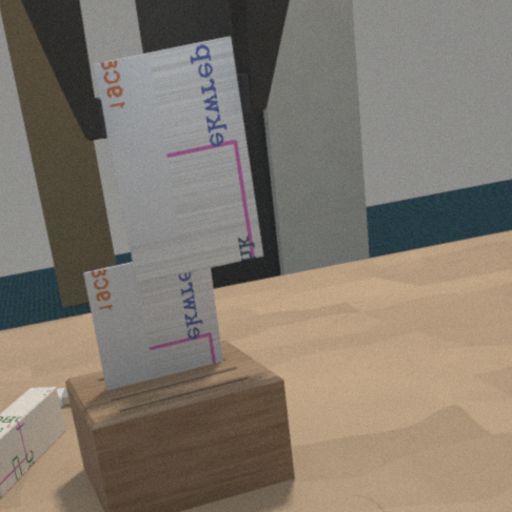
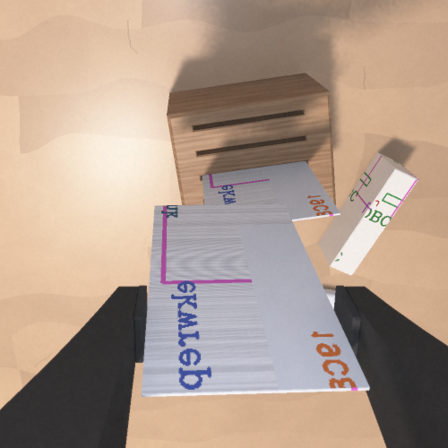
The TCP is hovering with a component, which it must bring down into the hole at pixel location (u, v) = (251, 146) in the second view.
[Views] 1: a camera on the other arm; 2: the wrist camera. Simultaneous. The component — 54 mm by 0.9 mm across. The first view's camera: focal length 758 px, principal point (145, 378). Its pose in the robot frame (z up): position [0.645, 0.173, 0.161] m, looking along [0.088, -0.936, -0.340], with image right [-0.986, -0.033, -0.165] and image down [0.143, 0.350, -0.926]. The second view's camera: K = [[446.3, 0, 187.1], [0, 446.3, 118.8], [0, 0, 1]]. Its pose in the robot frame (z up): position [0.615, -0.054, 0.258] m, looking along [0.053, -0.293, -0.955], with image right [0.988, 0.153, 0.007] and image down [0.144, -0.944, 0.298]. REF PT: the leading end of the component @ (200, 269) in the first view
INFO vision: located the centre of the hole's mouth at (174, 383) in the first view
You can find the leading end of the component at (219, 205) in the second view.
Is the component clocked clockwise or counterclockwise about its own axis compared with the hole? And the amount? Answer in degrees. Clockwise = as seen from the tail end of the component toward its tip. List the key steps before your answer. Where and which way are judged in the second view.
Across its tip, its midline runs from (158, 206) to (280, 204)
Matched to the hole, that would run from (158, 214) to (280, 196)
So it's rolled about 9° clockwise
=> Clockwise, 9°

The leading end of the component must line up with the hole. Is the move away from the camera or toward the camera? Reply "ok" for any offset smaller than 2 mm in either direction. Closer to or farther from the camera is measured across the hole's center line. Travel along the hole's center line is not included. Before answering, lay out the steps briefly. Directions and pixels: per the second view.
The second view: tip at (219, 205), hole at (251, 146)
The first view: tip at (200, 269), hole at (174, 383)
Let g be the gap along the axis, d the offset away from the second view's camera, and s the offset to the right in the second view
s ≈ -21.1 mm
In the second view it looks 18.0 mm out along the axis: 0.38 g + 0.92 d + 0.11 s = 18.0
In the first view it looks 45.1 mm out along the axis: 0.94 g + 0.33 d - 0.13 s = 45.1
Solving: g = 43.6 mm, d = 4.1 mm
=> Toward

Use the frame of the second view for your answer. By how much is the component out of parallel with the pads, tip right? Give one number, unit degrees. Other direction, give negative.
-2

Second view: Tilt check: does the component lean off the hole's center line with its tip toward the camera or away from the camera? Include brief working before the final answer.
If it were straight, the component would be seen about 29° from end-on
It's seen about 31° from end-on
Its tail end leans 31 - 29 = 2° away from the camera, so its tip points toward the camera
=> Toward
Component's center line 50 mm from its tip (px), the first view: (178, 146)
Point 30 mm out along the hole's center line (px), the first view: (163, 315)
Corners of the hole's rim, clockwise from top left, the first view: (111, 398), (234, 366), (236, 368), (112, 400)
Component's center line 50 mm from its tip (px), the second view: (235, 287)
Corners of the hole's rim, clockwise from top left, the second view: (196, 151), (306, 136), (306, 140), (197, 156)
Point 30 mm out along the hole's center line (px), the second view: (261, 170)
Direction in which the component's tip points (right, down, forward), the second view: [-0.03, -0.33, 0.94]
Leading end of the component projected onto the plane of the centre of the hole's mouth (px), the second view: (213, 163)
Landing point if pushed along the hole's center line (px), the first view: (214, 367)
